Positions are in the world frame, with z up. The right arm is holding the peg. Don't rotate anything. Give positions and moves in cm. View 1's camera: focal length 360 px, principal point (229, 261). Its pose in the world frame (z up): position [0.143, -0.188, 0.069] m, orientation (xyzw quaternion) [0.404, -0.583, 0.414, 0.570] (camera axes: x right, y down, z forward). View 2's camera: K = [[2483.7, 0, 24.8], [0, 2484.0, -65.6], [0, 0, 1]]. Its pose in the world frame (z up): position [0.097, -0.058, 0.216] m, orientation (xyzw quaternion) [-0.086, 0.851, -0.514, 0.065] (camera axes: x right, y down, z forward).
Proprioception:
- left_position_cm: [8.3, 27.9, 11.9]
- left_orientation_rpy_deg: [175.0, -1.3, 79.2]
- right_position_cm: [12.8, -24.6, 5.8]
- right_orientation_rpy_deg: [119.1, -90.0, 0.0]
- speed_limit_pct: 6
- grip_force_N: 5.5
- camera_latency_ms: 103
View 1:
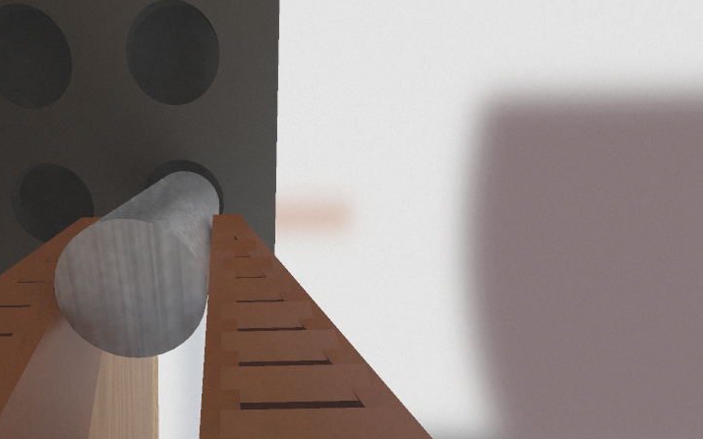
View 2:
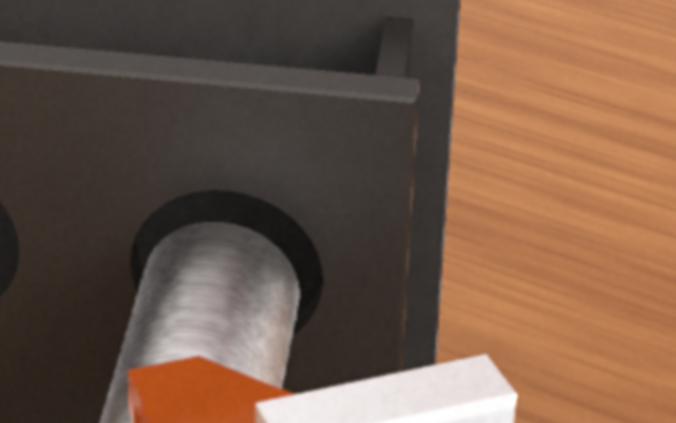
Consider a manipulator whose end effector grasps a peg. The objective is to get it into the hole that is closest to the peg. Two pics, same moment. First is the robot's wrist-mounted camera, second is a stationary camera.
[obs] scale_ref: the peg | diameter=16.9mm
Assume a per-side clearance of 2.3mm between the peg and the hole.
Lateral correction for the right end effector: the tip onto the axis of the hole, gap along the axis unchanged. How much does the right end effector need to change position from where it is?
[0.0, 0.0, -0.1]
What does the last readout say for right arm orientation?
[119.1, -90.0, 0.0]
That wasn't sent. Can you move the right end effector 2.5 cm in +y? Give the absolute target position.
[12.8, -22.1, 5.8]
